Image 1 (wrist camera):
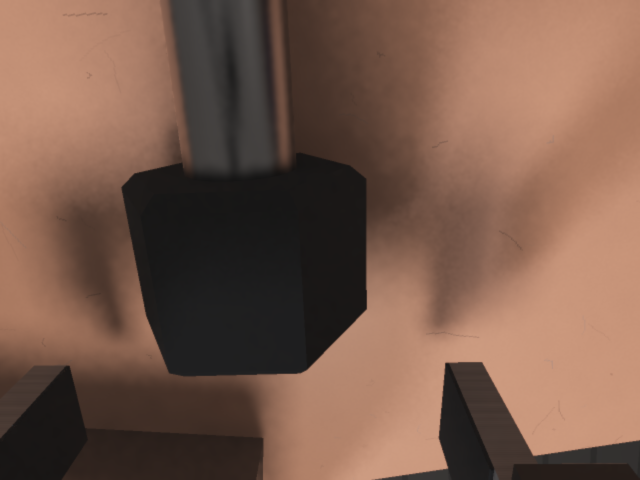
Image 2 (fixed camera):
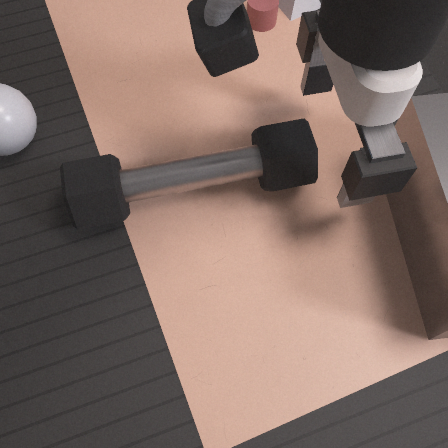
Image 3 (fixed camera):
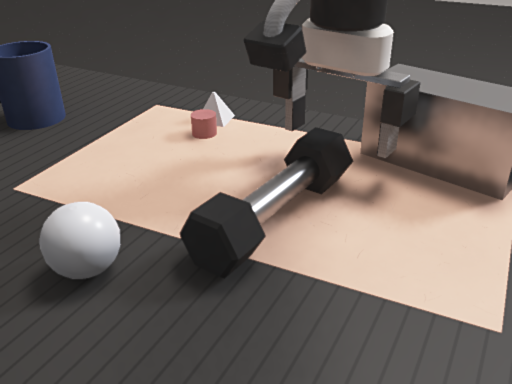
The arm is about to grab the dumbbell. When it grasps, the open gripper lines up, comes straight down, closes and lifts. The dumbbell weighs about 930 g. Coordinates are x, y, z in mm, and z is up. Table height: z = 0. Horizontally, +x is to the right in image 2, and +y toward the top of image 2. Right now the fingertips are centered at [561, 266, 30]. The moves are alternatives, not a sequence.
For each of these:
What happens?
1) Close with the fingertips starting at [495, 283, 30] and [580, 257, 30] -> A finger hits the solid steel block on the way in.
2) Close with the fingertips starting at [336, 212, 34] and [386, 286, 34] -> It slips out as the fingers close.
